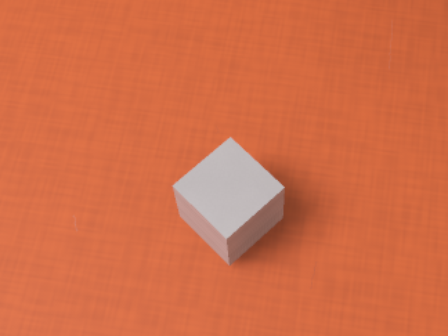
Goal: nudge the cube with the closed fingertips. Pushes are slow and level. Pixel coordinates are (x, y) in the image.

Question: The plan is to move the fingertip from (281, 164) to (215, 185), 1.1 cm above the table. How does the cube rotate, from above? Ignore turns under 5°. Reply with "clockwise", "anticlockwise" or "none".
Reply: anticlockwise
